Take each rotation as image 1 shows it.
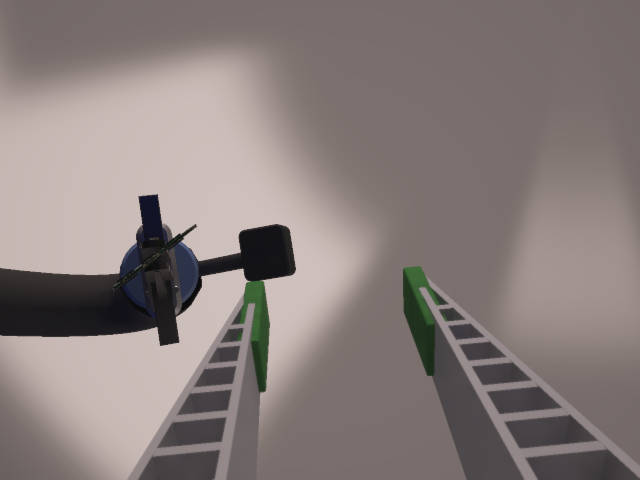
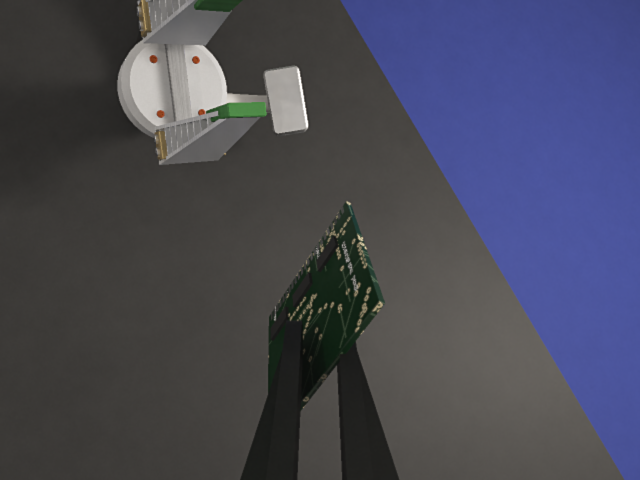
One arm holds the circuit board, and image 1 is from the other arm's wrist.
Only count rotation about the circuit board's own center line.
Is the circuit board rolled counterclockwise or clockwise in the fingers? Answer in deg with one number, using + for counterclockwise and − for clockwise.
+31
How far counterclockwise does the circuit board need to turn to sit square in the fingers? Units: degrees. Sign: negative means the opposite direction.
-31
